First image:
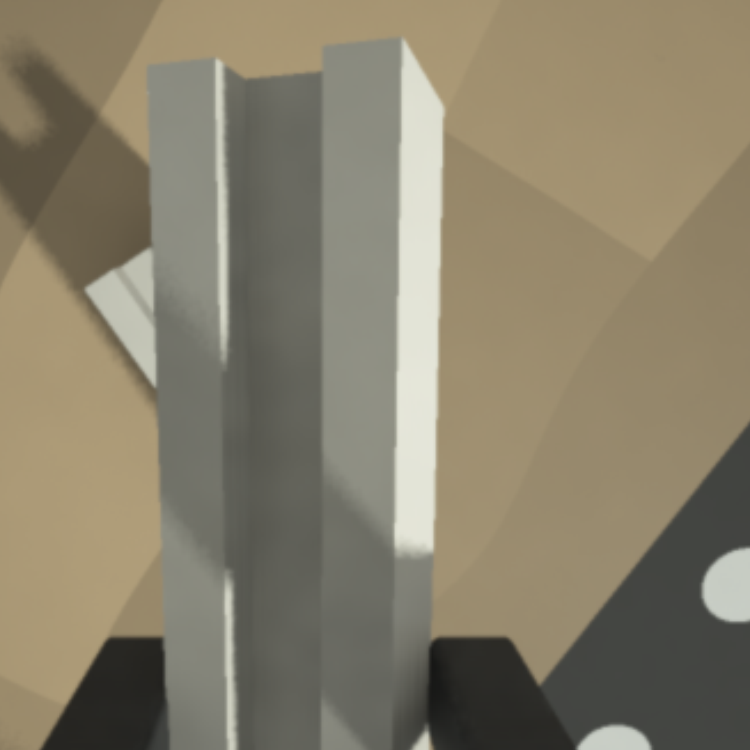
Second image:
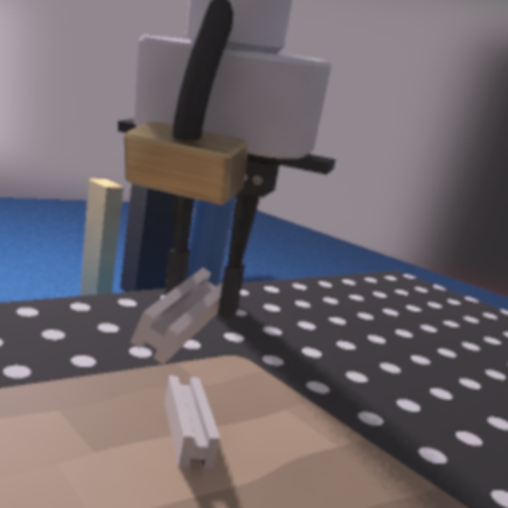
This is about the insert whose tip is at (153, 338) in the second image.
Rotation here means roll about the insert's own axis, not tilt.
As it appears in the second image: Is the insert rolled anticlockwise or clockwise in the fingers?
clockwise
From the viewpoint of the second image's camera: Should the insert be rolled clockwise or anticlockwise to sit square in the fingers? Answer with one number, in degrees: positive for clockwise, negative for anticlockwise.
-18
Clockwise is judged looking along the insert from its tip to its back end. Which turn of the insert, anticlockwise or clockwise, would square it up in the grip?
anticlockwise
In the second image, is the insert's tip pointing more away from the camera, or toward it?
toward
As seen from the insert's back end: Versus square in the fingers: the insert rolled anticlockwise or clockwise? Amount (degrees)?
anticlockwise, 18°
